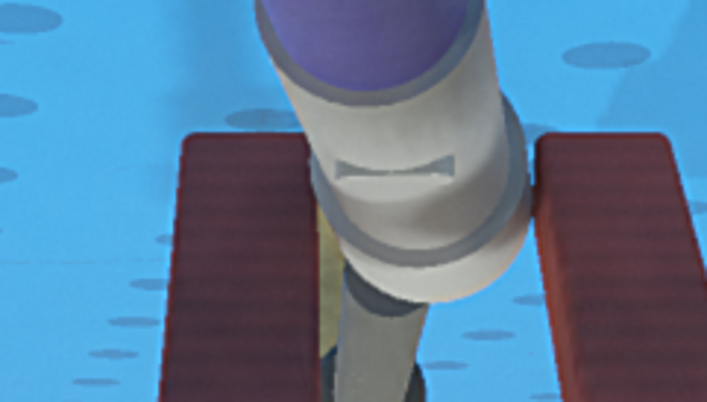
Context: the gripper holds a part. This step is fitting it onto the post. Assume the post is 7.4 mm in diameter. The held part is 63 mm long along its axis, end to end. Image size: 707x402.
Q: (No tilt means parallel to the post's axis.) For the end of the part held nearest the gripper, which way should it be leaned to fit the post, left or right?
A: right

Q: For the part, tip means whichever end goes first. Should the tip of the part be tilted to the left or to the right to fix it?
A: The tip should be tilted to the left.

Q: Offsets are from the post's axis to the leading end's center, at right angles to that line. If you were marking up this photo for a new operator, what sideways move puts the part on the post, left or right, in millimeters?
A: Left, 1.6 mm

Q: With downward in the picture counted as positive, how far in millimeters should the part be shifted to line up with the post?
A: -1.4 mm

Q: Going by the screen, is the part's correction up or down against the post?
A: The correction is up on the screen.
